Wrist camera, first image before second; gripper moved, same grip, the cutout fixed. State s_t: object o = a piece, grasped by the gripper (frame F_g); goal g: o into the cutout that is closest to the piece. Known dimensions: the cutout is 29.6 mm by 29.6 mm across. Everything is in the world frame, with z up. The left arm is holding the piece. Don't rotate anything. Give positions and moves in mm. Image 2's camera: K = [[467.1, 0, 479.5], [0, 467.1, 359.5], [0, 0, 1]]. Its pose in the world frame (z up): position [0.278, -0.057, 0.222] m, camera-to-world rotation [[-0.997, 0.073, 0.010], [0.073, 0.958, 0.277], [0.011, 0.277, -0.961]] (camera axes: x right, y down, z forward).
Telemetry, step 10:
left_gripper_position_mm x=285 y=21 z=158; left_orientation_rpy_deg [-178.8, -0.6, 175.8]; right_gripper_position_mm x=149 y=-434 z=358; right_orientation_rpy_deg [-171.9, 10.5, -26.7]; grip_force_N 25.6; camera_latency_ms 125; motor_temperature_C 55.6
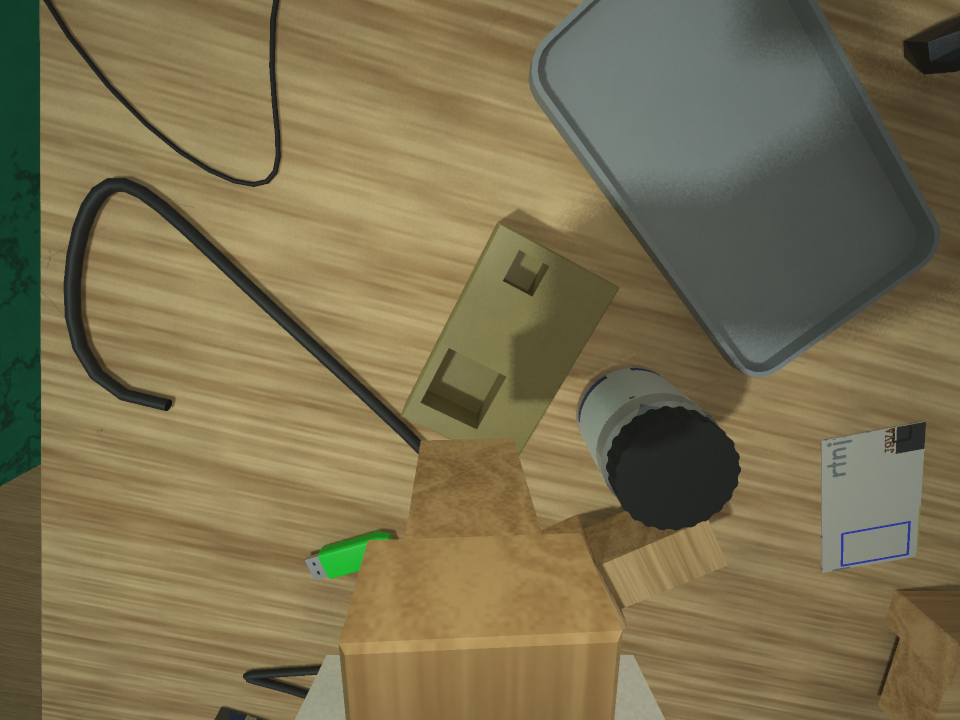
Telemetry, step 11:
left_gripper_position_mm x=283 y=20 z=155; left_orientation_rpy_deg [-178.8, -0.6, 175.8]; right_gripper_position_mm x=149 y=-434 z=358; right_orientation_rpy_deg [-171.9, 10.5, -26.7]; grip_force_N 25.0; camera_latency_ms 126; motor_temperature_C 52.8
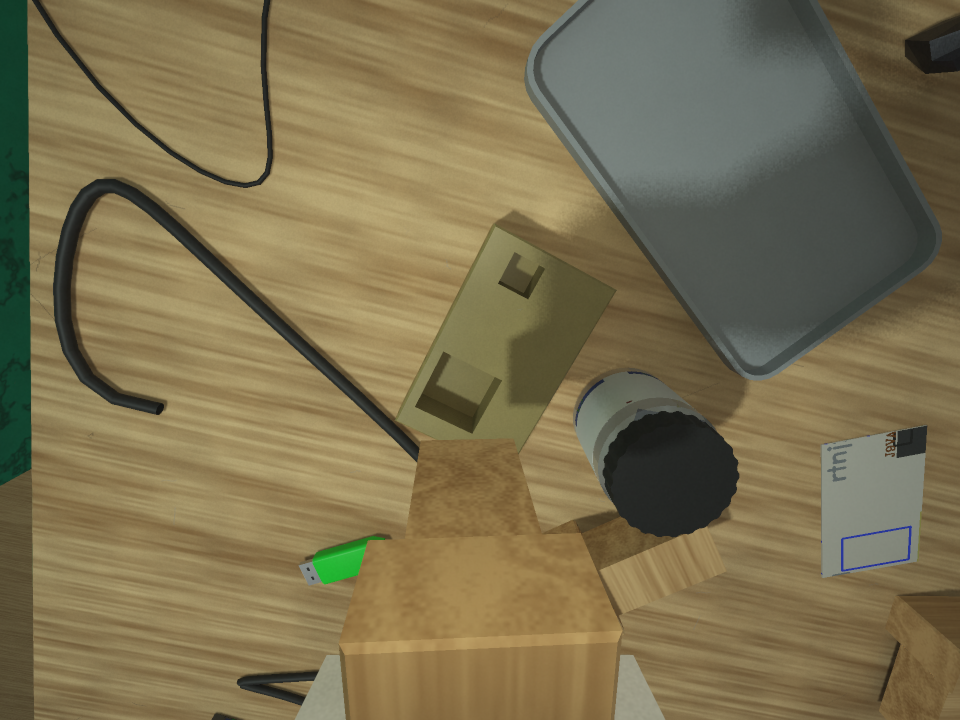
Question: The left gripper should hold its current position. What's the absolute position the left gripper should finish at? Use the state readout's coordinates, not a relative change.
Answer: x=283 y=20 z=155
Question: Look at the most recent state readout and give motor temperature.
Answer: 52.8 C
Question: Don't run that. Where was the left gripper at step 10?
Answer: x=285 y=21 z=158
